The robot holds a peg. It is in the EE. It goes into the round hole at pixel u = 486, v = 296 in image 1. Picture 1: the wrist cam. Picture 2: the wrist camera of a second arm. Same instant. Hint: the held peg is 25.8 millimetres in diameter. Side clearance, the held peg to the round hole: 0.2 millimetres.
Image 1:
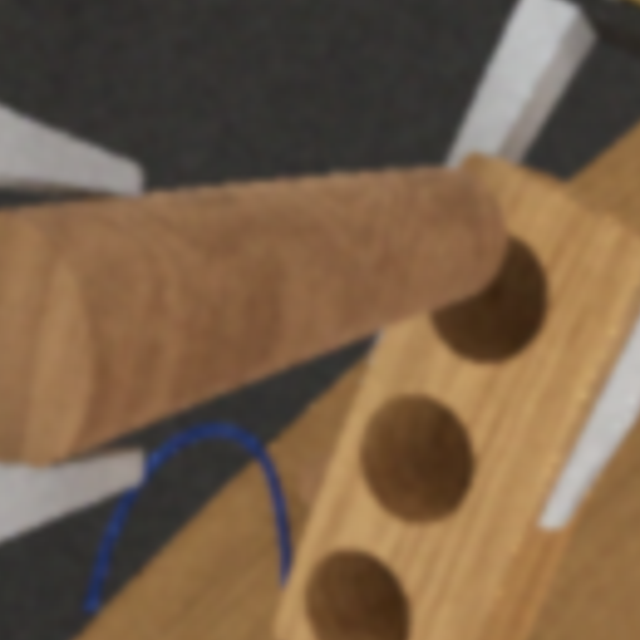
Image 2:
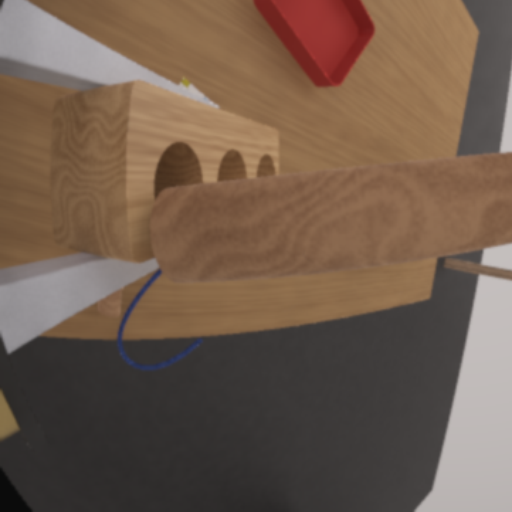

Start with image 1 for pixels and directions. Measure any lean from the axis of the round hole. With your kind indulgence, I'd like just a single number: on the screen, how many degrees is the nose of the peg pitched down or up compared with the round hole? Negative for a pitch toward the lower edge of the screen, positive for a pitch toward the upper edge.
+9°
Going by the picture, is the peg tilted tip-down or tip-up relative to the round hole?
tip-up
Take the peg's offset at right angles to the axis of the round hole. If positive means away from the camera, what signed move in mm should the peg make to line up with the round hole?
-9.3 mm
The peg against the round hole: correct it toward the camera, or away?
toward the camera
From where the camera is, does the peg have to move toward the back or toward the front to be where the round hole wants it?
front
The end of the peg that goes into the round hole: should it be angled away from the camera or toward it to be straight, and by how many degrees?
Toward the camera, 3°
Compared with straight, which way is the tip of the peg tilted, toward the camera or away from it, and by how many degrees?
Away from the camera, 3°
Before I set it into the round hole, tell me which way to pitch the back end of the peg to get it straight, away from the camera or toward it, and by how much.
Away from the camera by 3°
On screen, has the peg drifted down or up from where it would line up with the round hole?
Up
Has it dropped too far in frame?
No
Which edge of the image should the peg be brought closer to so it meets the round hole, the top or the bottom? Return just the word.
bottom
